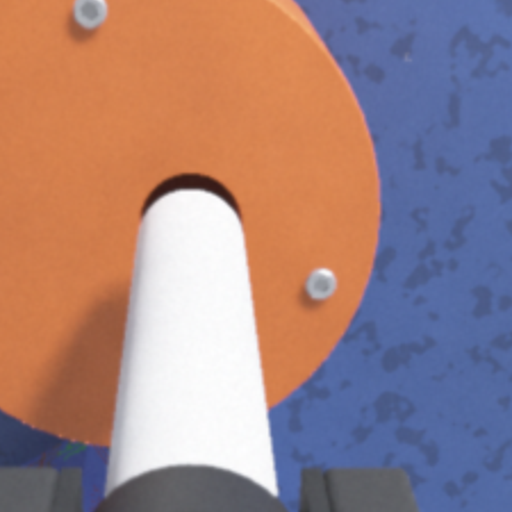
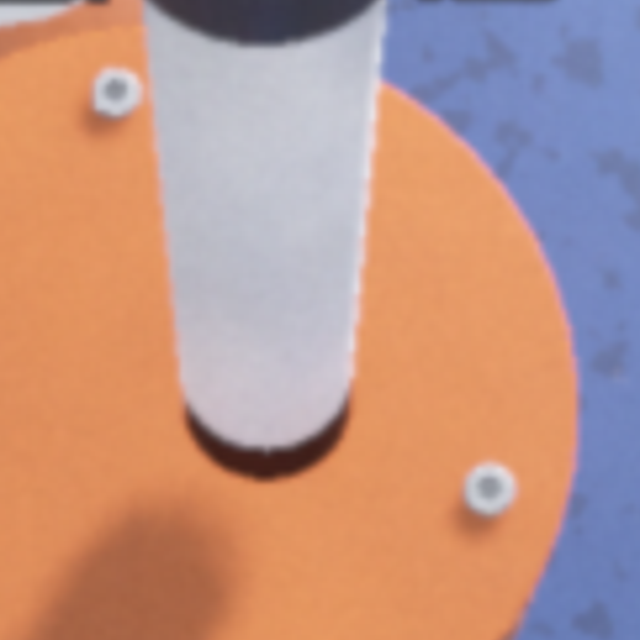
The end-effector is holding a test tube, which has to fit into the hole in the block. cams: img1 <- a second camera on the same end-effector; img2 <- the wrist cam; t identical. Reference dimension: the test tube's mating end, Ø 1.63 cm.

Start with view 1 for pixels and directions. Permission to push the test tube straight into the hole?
Yes. It's lined up and straight, so guide it straight in.
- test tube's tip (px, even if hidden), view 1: (190, 241)
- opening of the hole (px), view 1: (190, 225)
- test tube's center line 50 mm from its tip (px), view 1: (190, 365)
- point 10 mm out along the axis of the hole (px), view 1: (190, 243)
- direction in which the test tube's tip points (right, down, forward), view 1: [0.00, -0.49, 0.87]
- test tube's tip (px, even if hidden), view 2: (265, 368)
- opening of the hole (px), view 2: (266, 399)
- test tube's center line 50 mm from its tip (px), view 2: (264, 171)
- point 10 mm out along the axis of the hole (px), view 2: (266, 368)
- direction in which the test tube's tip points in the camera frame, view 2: [-0.02, 0.25, 0.97]
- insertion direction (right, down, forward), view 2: [-0.02, 0.25, 0.97]
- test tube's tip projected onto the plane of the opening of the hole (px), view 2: (265, 398)
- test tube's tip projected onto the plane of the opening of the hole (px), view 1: (190, 224)

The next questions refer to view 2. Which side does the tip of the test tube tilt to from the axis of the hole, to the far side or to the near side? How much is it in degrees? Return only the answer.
0 deg

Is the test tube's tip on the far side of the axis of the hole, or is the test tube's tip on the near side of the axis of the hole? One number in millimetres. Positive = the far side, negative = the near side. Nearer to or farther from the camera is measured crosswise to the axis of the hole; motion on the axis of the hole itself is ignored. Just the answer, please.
0.2
